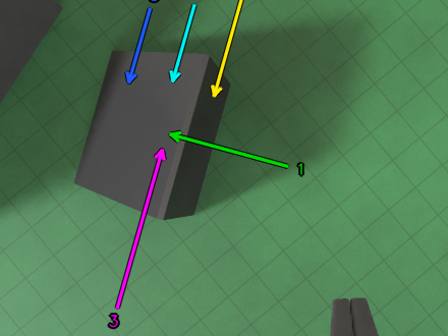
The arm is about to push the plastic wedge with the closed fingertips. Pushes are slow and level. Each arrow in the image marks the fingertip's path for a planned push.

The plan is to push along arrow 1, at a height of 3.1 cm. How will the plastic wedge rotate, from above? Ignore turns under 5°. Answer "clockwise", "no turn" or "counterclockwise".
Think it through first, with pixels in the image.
The push goes from (287, 166) to (171, 134).
In the image, it goes mostly left.
The center of mass is at (160, 133). Projected to the push's height, it's at (143, 126).
The push's line passes through the center of mass.
Pushing left, through the center of mass, slides it with almost no turn.
Answer: no turn
